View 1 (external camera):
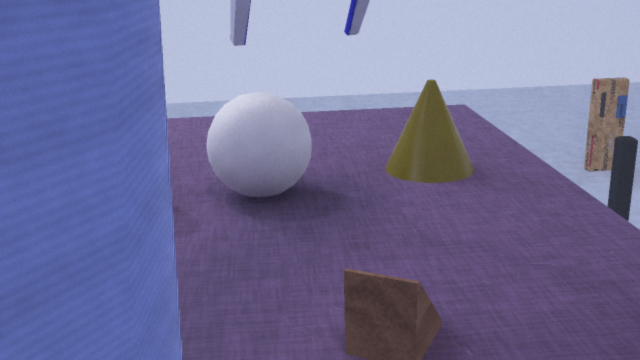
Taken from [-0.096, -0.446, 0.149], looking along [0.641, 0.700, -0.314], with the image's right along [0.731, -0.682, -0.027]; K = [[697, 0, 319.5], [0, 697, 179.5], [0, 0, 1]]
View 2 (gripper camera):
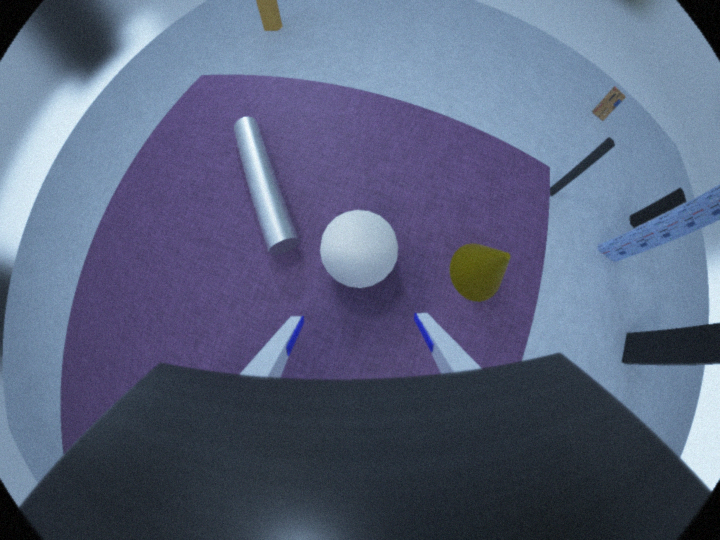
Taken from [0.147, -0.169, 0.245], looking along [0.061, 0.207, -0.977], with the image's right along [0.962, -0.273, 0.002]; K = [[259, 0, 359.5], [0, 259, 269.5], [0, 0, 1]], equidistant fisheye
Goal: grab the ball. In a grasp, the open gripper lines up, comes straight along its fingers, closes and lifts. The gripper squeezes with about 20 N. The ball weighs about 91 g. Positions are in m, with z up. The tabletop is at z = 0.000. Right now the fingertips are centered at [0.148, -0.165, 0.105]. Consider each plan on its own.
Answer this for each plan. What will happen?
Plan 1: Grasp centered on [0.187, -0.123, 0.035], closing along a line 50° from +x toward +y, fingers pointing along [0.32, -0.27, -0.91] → It slips out as the fingers close.
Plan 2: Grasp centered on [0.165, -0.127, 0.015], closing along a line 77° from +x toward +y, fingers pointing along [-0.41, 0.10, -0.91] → A finger hits the ball on the way in.
